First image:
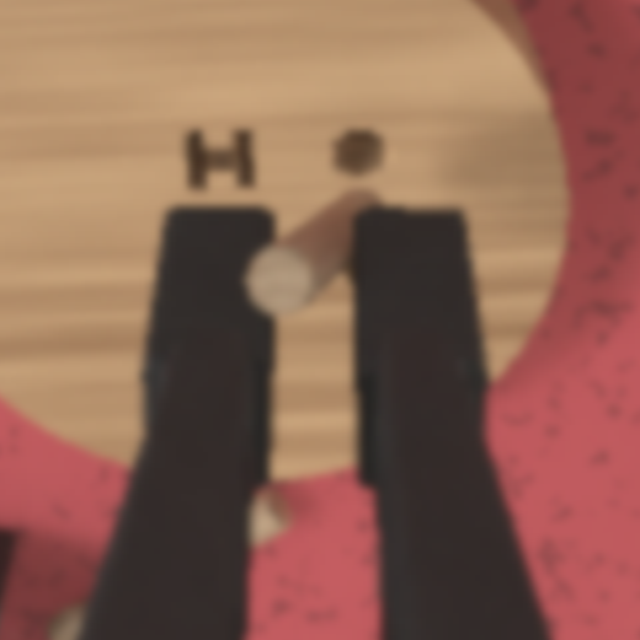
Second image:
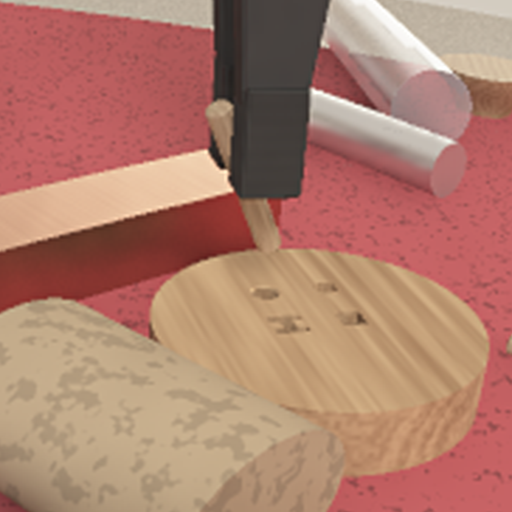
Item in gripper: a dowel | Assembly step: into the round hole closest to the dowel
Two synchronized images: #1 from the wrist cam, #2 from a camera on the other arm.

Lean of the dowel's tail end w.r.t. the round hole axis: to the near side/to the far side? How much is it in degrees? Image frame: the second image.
Near side, 19°
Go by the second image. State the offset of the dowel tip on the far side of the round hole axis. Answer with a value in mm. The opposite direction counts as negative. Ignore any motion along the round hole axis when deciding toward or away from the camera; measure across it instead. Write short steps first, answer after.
The second image: tip at (269, 245), round hole at (265, 292)
The first image: tip at (361, 214), round hole at (359, 154)
Let g be the gap along the axis, d the offset away from the second image's camera, and s the offset to the right in the second image
s ≈ 0.1 mm
In the second image it looks 9.2 mm out along the axis: 0.9 g + 0.44 d = 9.2
In the first image it looks -0.1 mm across the axis (right is positive): 0.93 d - 0.37 s = -0.1
Solving: g = 10.3 mm, d = -0.1 mm
Answer: -0.1
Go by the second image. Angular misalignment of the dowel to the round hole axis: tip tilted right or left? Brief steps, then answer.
Tip at (269, 245)
30 mm back along its center line: (224, 125)
If it were straight, that would be at (283, 97)
The difference has a component of 55.0 px left
At about 5.53 px/mm, that's 55.0 / 5.53 = 9.9 mm
Its tail end leans asin(9.9 / 30) = 19° that way, so its tip points right
Answer: Right
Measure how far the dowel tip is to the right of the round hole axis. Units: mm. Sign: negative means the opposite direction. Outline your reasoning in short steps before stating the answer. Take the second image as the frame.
Tip at (269, 245), round hole at (265, 292)
Gap along the axis ≈ 10.3 mm
Pushed straight in, it lands at (265, 292)
Its miss has a component of 0.5 px right
Scale that way ≈ 5.03 px/mm
Offset = 0.5 / 5.03 = 0.1 mm
Answer: +0.1
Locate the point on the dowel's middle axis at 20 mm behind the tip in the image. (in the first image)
(319, 249)
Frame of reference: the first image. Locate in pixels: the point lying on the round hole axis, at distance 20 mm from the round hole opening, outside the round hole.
(365, 277)
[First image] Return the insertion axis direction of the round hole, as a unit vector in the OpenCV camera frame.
[0.03, -0.44, 0.90]
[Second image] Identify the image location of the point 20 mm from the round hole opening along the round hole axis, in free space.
(273, 198)
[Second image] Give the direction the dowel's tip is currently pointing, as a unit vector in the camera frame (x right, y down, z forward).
[0.29, 0.63, 0.72]
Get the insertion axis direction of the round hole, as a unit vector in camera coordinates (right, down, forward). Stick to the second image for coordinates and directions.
[-0.07, 0.85, 0.52]
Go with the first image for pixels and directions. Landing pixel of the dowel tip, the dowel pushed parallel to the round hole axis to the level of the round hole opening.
(358, 154)
